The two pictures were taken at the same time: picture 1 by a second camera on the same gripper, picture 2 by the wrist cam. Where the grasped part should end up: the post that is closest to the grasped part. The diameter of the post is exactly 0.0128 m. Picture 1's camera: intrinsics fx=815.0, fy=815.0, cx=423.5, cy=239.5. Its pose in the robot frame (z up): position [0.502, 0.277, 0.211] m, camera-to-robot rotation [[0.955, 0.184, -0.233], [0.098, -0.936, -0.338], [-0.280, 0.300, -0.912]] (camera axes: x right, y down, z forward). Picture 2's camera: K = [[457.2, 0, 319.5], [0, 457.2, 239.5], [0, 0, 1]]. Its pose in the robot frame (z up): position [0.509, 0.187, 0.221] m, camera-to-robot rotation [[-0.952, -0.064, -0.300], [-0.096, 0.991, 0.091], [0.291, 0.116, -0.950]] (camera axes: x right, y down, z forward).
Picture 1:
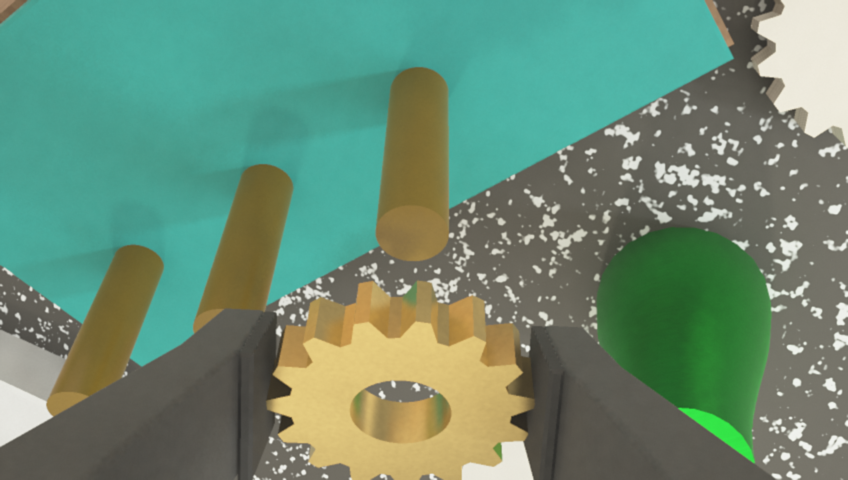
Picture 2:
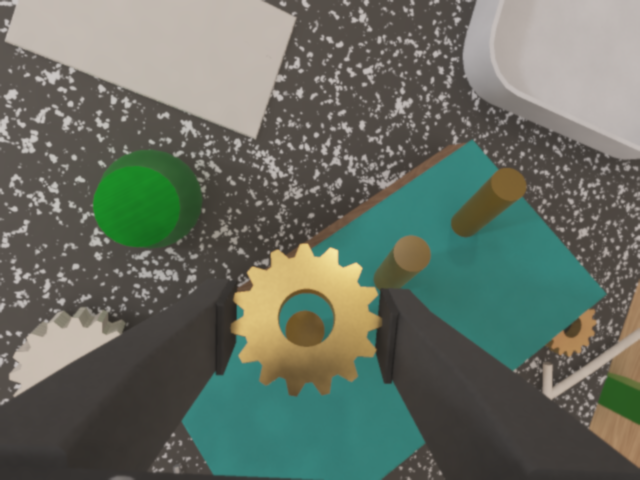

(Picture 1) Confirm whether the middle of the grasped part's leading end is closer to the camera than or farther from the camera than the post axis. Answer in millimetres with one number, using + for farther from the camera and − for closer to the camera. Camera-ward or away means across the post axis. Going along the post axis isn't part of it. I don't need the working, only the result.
0.2
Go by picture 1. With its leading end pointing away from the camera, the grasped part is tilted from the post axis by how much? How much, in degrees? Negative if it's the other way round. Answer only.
0
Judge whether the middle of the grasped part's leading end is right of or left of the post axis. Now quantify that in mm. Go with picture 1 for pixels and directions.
Left, 0.3 mm
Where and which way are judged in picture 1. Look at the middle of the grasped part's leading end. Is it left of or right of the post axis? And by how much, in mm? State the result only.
Left, 0.3 mm
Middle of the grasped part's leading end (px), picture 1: (402, 371)
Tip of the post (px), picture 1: (412, 234)
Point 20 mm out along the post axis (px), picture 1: (407, 317)
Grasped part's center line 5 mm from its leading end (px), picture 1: (401, 399)
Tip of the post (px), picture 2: (304, 330)
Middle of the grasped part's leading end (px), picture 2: (306, 320)
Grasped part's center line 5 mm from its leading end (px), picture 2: (306, 318)
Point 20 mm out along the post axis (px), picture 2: (305, 324)
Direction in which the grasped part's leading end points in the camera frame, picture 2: [-0.03, 0.27, 0.96]
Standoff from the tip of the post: 30.8 mm
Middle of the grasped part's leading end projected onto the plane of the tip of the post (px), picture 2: (306, 329)
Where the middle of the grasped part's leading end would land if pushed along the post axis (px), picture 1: (410, 234)
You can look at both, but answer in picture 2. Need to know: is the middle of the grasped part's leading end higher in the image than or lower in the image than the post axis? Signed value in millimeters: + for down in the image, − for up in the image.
-0.2
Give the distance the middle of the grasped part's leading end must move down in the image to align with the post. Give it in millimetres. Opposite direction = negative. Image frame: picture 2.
0.2
